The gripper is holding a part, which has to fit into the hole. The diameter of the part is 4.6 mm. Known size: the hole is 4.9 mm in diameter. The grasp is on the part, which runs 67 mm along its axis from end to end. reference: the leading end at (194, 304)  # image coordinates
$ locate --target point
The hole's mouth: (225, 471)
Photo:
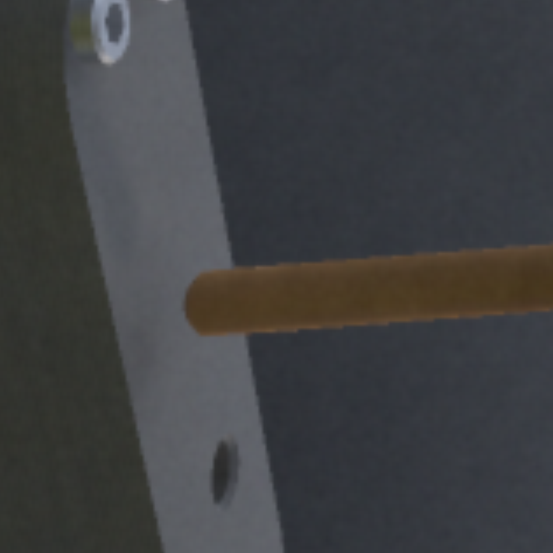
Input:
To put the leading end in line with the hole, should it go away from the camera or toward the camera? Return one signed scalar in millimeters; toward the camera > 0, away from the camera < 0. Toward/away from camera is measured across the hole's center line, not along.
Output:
-17

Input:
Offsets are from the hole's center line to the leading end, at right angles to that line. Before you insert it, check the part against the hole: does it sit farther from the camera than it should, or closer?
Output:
Closer

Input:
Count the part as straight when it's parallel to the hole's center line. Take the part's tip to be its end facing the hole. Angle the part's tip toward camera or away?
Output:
toward

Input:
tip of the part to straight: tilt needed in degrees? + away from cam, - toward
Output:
-5°
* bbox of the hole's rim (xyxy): [214, 439, 236, 503]
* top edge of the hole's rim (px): (227, 439)
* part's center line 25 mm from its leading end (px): (540, 278)
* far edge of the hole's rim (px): (236, 469)
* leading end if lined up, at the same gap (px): (261, 470)
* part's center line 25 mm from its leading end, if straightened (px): (546, 294)
